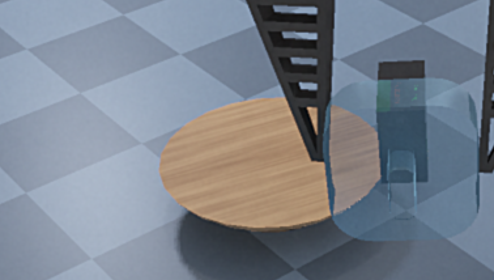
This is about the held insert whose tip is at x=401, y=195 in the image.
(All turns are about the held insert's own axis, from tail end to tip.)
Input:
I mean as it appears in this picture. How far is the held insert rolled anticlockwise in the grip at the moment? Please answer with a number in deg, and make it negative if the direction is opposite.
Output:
+4
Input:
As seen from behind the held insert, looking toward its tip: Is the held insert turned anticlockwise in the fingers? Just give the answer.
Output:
no
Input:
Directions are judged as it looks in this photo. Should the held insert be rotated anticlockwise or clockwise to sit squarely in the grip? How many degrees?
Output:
clockwise, 4°
